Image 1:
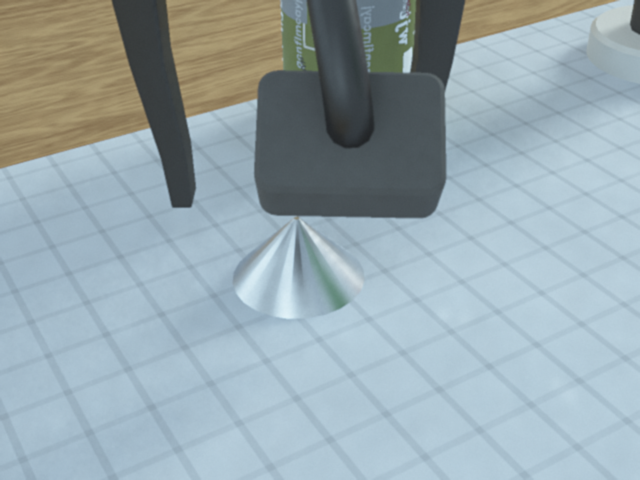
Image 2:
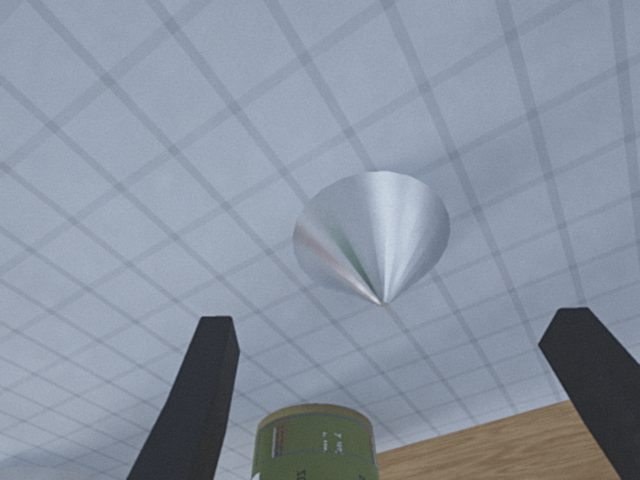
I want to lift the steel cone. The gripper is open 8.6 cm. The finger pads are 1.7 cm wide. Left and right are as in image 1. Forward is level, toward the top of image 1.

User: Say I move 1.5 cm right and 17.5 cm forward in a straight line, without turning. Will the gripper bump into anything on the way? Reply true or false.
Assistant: true
